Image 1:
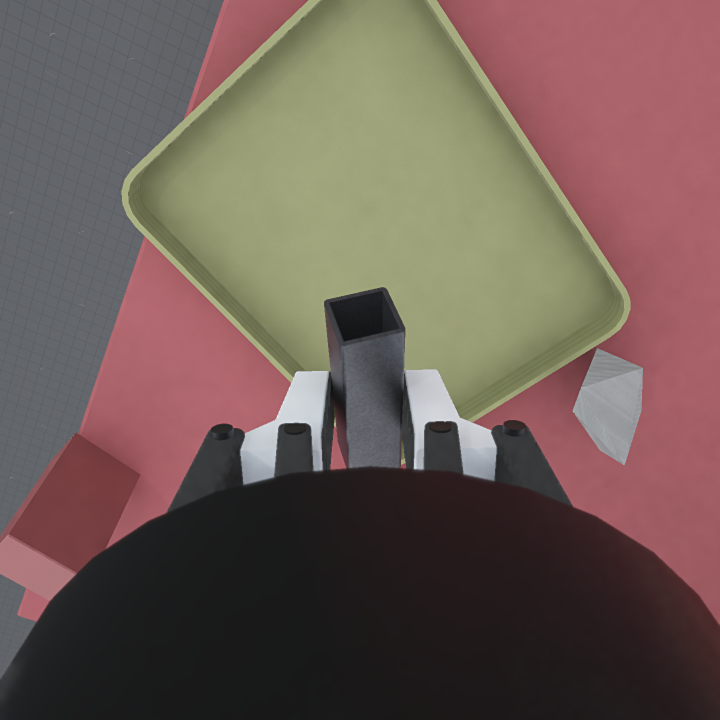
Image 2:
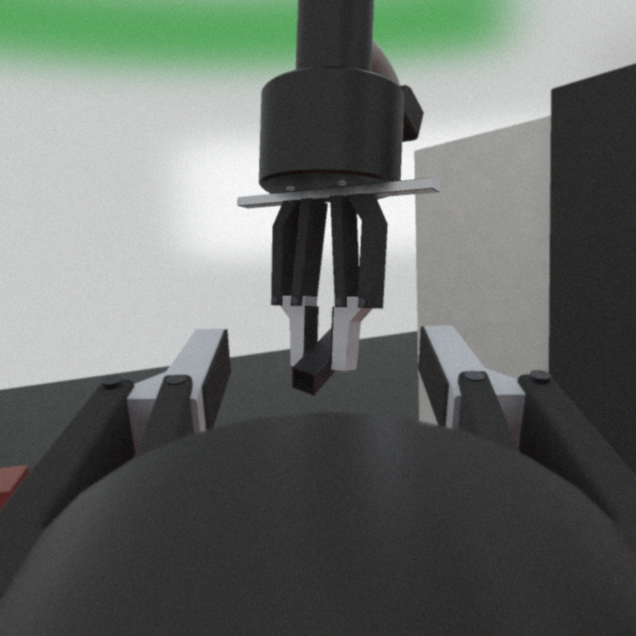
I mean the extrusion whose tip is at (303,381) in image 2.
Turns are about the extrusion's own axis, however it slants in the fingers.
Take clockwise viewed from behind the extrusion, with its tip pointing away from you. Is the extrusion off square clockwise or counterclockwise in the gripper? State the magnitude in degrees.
counterclockwise, 16°
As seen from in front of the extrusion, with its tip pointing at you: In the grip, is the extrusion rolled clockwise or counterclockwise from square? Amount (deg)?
clockwise, 16°
